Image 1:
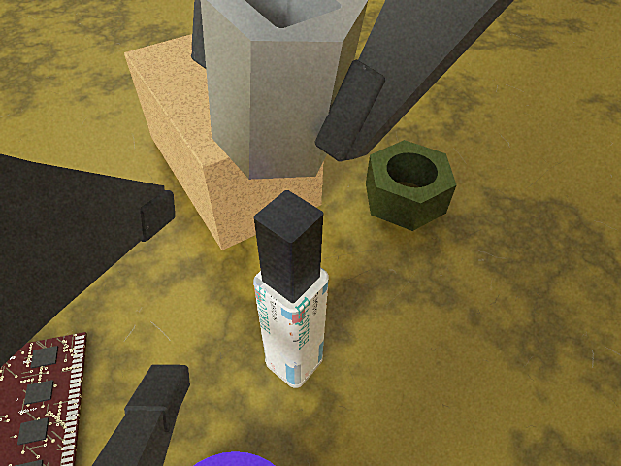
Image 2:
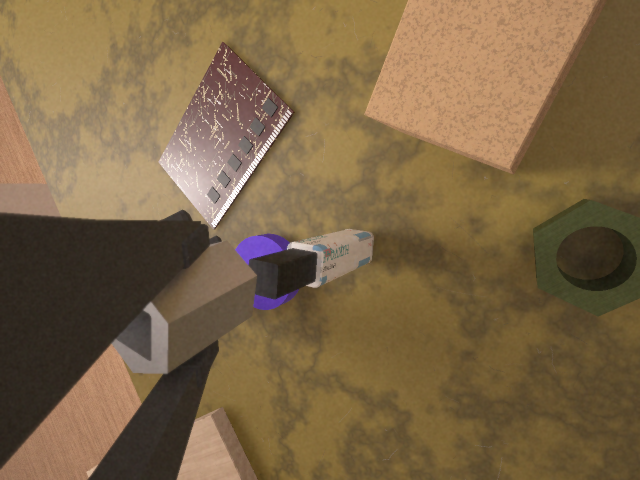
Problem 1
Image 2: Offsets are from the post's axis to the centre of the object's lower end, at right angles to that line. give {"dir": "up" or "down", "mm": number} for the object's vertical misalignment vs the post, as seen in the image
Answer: {"dir": "up", "mm": 3.2}
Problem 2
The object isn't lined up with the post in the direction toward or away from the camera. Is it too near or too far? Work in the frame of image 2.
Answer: Too near
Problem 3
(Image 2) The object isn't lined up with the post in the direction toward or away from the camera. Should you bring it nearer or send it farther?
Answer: Farther
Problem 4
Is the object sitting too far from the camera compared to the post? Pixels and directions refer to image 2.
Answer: No
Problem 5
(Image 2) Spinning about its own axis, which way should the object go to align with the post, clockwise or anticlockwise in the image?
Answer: It should go anticlockwise.
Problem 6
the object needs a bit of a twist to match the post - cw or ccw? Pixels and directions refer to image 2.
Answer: ccw
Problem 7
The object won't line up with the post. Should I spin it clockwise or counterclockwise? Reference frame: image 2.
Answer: Spin it 10.7° counterclockwise.
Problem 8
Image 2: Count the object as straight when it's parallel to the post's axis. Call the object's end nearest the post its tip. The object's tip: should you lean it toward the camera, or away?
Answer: away
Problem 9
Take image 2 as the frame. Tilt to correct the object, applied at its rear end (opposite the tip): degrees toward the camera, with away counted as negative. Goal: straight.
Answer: 3.4°
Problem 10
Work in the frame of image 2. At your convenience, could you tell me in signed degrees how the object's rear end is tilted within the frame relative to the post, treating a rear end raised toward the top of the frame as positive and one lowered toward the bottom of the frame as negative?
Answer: -7.4°
